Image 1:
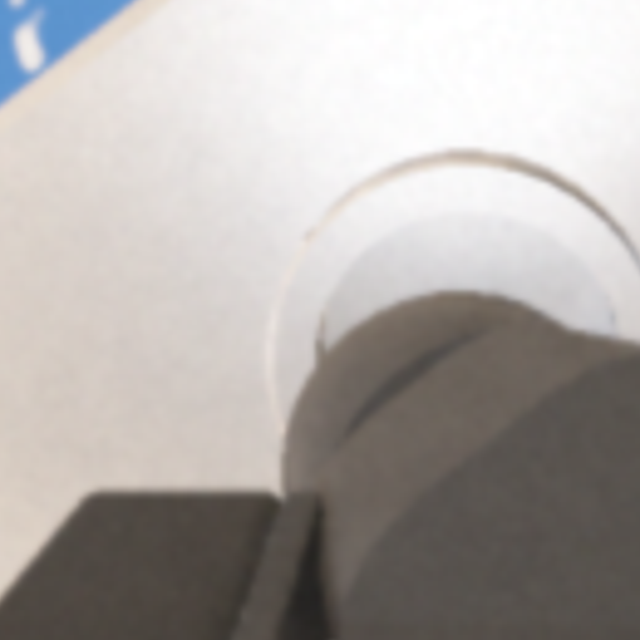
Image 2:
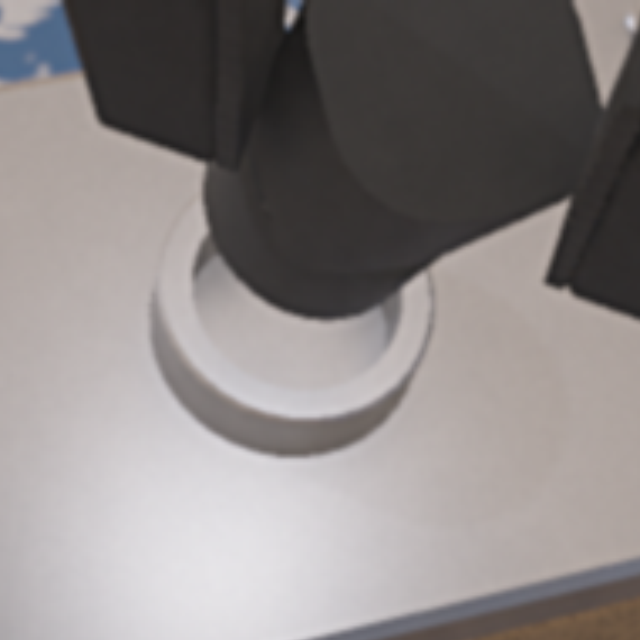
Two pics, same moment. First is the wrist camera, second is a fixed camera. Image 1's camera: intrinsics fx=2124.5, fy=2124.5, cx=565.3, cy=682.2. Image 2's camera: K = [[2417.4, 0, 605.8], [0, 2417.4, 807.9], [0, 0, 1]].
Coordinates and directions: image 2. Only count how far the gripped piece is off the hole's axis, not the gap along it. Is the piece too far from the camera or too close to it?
Too close to the camera, by 1.7 mm.

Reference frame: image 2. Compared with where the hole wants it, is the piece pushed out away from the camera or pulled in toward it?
Pulled in

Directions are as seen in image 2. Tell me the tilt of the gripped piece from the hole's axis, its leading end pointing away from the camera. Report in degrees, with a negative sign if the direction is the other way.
3

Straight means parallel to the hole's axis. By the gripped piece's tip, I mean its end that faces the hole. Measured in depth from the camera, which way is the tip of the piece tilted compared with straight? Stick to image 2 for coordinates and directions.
Away from the camera

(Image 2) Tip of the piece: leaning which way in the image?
Left

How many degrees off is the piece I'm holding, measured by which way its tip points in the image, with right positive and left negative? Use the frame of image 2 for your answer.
-13°
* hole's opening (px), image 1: (469, 367)
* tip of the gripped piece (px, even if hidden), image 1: (452, 463)
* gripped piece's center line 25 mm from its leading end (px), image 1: (602, 615)
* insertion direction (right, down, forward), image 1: [-0.05, -0.31, 0.95]
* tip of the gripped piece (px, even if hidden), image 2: (309, 212)
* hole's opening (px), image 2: (298, 290)
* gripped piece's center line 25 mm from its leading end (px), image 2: (439, 92)
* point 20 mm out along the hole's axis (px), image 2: (333, 178)
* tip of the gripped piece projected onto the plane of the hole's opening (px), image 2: (280, 305)
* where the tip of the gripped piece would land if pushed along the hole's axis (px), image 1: (453, 399)

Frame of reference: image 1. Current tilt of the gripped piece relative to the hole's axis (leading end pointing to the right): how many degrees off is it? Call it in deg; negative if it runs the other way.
-13

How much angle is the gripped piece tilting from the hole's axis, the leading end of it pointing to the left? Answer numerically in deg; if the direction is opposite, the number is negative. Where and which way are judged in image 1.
13
